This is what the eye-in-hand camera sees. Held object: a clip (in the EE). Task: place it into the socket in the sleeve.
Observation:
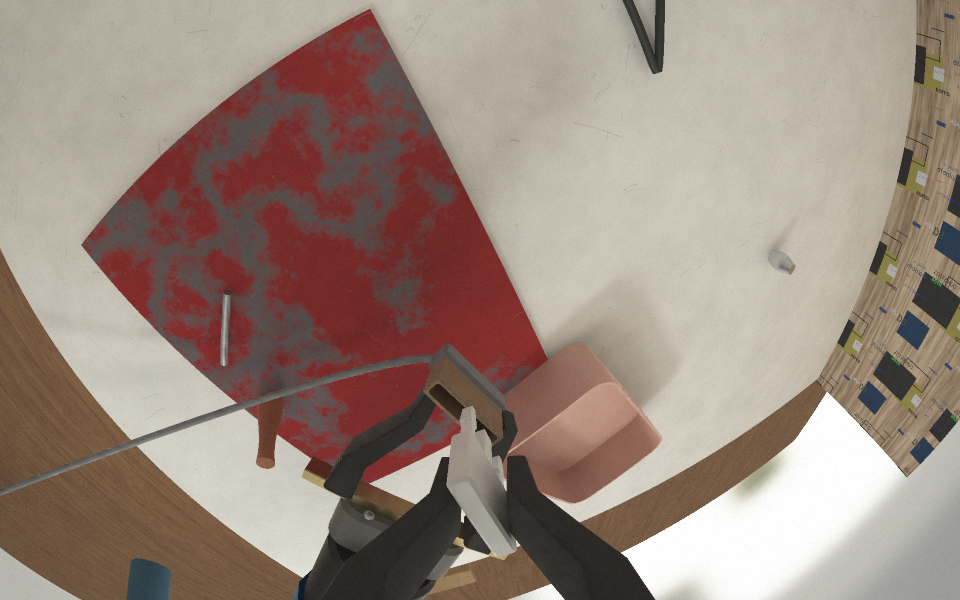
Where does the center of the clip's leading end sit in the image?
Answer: [482, 436]
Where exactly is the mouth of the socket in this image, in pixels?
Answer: [463, 415]
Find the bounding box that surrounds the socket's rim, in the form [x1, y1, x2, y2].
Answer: [427, 382, 498, 446]
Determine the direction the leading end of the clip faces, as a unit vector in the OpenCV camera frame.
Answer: [0.00, -0.23, 0.97]
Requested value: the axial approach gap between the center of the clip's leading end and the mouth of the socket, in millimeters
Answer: 2.3 mm
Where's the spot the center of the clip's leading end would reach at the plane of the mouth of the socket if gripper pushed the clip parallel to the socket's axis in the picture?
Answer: [482, 433]
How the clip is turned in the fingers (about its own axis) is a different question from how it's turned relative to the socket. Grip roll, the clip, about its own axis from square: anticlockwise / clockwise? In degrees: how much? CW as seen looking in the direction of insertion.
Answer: Anticlockwise, 23 degrees
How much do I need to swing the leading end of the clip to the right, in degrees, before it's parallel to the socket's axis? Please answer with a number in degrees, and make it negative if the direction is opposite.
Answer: +2
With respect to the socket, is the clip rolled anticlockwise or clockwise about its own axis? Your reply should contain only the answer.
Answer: Clockwise
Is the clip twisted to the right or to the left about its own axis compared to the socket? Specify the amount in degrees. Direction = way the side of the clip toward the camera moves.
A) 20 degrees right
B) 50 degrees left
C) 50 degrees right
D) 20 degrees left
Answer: A
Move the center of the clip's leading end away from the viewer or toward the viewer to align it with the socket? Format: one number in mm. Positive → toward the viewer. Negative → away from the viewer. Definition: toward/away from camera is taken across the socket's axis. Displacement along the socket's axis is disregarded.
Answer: +6.6
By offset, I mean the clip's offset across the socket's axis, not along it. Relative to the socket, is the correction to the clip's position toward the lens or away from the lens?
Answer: Toward the lens
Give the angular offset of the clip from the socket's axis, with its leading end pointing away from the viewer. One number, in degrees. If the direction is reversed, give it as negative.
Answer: -1
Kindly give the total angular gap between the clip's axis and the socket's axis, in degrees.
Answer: 2 degrees
